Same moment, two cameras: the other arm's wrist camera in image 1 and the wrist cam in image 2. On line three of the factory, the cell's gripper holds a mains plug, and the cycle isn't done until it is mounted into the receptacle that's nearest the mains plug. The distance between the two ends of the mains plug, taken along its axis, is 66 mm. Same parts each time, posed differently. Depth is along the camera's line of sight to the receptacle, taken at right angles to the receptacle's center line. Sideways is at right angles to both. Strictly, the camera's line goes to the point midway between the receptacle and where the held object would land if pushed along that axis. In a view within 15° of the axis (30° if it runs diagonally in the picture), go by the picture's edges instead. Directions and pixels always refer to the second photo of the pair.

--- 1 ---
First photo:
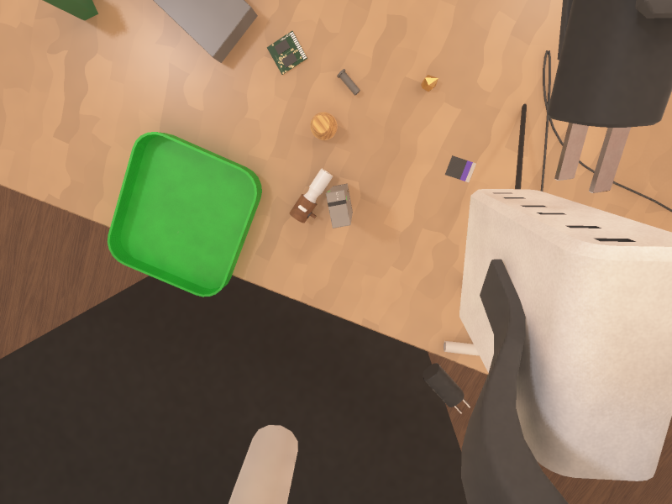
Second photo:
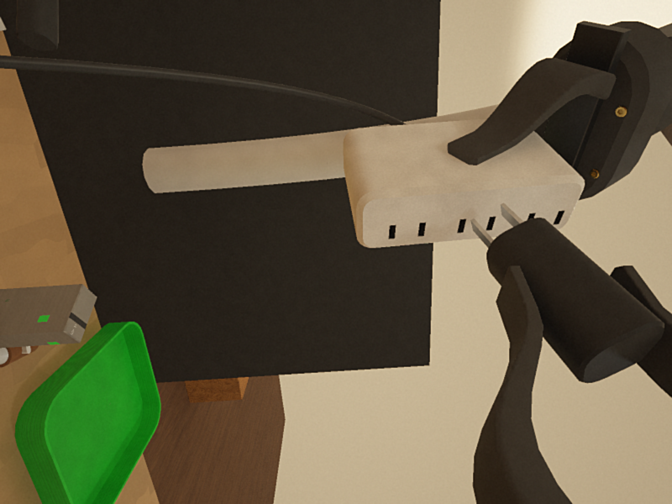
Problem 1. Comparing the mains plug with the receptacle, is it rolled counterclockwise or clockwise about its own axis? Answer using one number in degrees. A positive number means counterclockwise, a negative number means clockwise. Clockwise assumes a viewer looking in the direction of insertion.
21
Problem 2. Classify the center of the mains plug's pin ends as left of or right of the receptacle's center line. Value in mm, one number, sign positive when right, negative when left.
5.4
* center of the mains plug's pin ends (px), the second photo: [487, 216]
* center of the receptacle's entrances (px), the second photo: [476, 224]
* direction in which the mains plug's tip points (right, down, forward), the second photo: [-0.28, -0.64, 0.72]

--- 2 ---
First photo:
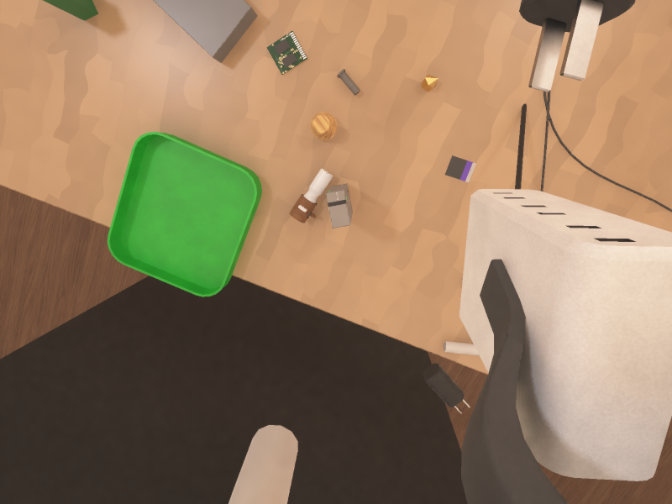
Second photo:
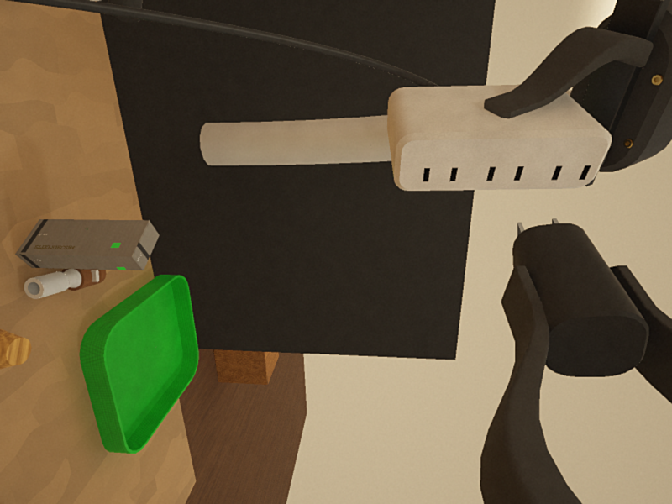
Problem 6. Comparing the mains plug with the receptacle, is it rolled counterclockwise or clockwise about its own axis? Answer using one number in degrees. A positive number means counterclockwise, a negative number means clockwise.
13
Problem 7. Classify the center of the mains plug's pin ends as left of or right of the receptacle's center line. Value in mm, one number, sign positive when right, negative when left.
0.8
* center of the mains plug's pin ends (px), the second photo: [536, 226]
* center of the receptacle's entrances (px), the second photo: [504, 173]
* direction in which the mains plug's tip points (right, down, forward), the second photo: [0.19, -0.54, 0.82]
